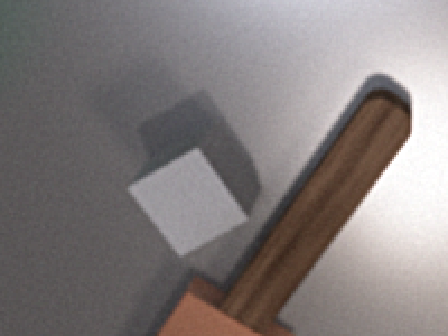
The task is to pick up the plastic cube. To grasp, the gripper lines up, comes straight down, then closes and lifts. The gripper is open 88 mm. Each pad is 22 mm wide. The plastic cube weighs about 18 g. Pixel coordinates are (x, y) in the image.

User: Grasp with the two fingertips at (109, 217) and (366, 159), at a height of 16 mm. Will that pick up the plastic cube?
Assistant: Yes
